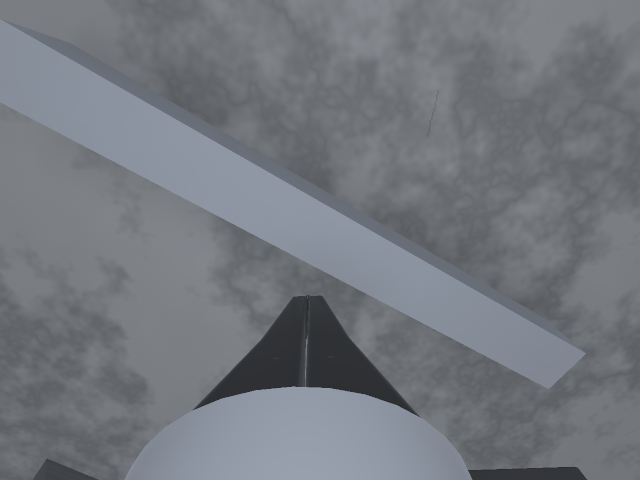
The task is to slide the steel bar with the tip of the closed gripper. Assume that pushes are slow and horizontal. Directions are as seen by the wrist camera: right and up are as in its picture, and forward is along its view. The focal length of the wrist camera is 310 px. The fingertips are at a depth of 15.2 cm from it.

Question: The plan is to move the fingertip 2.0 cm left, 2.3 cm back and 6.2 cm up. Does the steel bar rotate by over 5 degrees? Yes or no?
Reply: Yes

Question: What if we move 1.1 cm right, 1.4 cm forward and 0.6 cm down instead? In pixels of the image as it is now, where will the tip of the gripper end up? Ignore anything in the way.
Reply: [329, 308]

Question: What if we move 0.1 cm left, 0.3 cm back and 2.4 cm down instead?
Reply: [305, 351]
